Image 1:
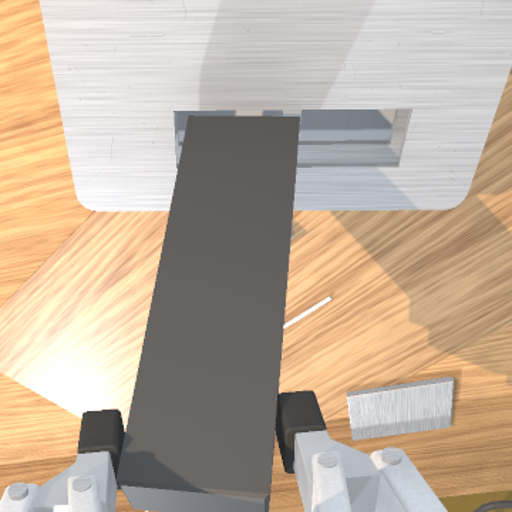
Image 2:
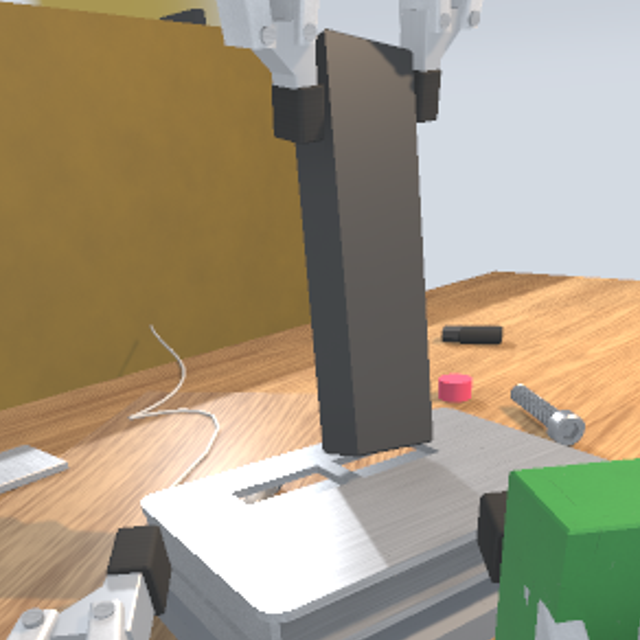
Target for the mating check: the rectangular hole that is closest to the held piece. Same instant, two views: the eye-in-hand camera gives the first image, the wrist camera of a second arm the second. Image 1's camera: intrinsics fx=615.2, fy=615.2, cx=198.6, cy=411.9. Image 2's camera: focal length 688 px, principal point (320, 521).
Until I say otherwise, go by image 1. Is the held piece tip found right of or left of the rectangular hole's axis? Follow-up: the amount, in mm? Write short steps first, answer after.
Tip at (244, 139), rectangular hole at (227, 140)
Gap along the axis ≈ 5.7 mm
Pushed straight in, it lands at (244, 132)
Its miss has a component of 16.6 px right
Scale that way ≈ 2.73 px/mm
Offset = 16.6 / 2.73 = 6.1 mm
Answer: 6.1 mm right

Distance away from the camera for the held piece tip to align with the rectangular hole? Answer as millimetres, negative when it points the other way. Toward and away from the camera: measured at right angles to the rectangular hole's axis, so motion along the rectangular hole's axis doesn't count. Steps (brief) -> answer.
Image 1: tip at (244, 139), rectangular hole at (227, 140)
Image 2: tip at (378, 448), rectangular hole at (385, 455)
Let g be the gap along the axis, d the offset away from image 1's camera, and s the offset to the right in image 1
s ≈ 6.1 mm
In image 1 it looks 0.1 mm out along the axis: 0.44 g + 0.9 d - 0.02 s = 0.1
In image 2 it looks 3.0 mm out along the axis: 0.92 g + 0.28 d - 0.26 s = 3.0
Solving: g = 5.8 mm, d = -2.6 mm
Answer: 2.6

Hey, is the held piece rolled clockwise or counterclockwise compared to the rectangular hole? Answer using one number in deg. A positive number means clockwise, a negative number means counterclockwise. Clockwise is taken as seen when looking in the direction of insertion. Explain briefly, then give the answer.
Across its tip, its midline runs from (194, 139) to (295, 140)
Matched to the rectangular hole, that would run from (194, 137) to (295, 142)
So it's rolled about 3° counterclockwise
Answer: -3

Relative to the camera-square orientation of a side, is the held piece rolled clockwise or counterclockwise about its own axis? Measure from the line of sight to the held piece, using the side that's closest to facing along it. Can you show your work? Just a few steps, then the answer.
Across its tip, its midline runs from (194, 139) to (295, 140)
Square to the camera, that would run from (194, 133) to (294, 146)
So it's rolled about 8° counterclockwise
Answer: Counterclockwise

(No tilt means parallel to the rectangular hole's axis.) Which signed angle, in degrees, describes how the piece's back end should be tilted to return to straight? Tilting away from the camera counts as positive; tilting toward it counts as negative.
-13°

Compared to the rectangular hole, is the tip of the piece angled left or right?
Right.
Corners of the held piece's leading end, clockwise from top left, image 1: (192, 116), (297, 117), (294, 162), (197, 160)
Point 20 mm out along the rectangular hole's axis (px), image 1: (228, 168)
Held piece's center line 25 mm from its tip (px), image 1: (237, 190)
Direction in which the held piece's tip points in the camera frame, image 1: [0.13, -0.89, 0.44]
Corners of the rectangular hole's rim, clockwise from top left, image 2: (330, 460), (404, 437), (440, 451), (364, 477)
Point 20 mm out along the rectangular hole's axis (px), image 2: (385, 407)
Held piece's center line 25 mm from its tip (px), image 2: (374, 382)
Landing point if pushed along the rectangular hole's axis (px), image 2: (378, 461)
